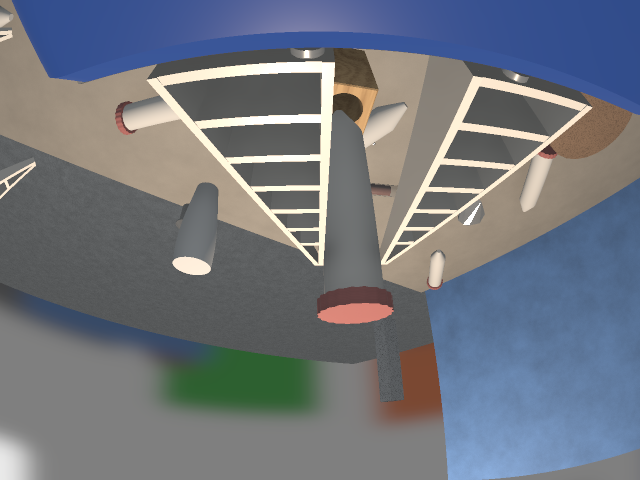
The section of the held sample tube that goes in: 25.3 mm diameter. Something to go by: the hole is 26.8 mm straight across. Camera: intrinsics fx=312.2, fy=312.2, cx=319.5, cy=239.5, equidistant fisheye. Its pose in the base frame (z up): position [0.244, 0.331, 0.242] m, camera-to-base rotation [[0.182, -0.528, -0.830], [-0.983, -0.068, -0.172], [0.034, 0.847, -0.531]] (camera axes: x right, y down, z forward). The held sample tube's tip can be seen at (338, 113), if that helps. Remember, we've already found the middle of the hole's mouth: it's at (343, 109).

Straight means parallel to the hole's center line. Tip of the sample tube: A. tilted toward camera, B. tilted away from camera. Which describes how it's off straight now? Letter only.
A
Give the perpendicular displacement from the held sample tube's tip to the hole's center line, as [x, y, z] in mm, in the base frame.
[-2.3, -4.2, 0.0]
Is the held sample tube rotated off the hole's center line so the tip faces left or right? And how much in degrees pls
right, 1 degree
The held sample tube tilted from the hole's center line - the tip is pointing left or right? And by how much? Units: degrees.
right, 1 degree
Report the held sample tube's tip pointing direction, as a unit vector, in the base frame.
[0.05, 0.00, -1.00]
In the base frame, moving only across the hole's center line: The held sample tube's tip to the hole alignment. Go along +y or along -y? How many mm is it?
-y, 4 mm
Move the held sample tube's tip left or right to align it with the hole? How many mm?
right, 3 mm
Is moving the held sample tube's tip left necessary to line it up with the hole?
no
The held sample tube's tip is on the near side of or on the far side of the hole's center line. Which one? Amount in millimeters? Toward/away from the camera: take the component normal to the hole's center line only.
near side, 4 mm
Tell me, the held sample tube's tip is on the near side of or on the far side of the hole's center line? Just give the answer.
near side
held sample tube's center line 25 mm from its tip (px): (341, 139)
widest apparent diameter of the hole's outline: 40 px
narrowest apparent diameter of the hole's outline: 32 px
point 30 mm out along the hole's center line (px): (347, 137)
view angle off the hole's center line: 34 degrees
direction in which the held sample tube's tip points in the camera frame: [-0.02, -0.87, 0.49]
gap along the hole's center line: 9 mm
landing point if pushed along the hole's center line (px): (337, 106)
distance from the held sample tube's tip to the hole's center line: 5 mm
